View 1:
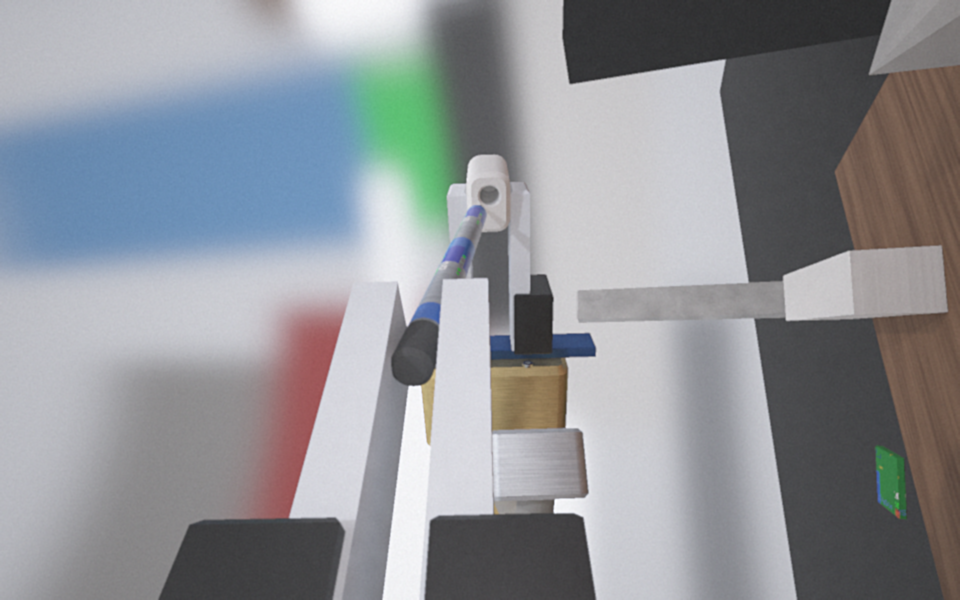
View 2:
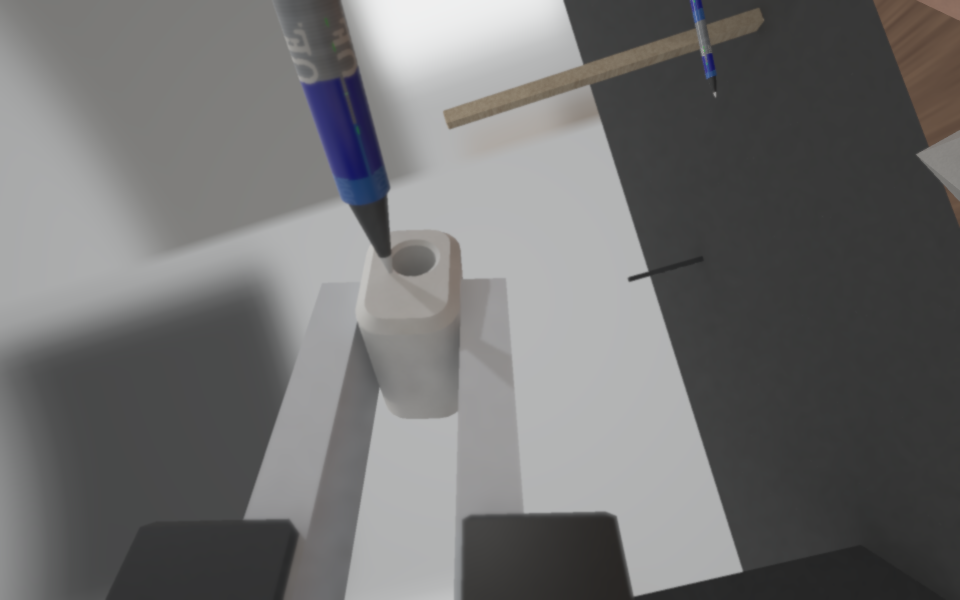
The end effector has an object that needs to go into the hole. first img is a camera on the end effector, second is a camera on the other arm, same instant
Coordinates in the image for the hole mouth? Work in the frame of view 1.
(489, 196)
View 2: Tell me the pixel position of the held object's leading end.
(390, 272)
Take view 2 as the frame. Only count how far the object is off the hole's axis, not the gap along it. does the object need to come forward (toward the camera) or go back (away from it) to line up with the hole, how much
back, 3.0 mm
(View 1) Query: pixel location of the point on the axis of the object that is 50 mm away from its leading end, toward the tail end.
(466, 237)
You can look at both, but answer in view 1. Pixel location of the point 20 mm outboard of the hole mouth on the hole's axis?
(490, 211)
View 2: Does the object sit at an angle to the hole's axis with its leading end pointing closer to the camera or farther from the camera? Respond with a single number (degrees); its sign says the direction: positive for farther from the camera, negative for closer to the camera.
-7
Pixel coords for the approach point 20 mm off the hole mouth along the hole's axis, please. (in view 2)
(397, 167)
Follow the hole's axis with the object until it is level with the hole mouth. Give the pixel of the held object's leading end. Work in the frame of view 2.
(390, 273)
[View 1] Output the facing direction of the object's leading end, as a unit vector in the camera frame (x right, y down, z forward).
[0.09, -0.39, 0.92]
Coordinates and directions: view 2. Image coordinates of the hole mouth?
(413, 257)
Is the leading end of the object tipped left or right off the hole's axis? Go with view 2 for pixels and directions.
Right
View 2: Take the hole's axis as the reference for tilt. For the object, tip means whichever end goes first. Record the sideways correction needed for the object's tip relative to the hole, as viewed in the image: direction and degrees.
Left, 3°
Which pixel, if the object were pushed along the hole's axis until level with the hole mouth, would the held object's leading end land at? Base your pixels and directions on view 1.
(480, 205)
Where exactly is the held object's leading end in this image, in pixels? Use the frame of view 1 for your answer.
(480, 205)
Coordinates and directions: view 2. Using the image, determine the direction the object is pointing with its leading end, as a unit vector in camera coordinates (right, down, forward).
[0.11, 0.73, 0.68]
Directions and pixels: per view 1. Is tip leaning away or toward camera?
away
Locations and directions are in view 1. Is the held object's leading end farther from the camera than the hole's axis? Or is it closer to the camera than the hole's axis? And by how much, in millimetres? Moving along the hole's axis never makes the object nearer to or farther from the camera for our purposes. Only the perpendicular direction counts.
Farther, 4.1 mm
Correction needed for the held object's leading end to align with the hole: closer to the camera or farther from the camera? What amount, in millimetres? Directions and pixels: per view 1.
Closer, 4.1 mm
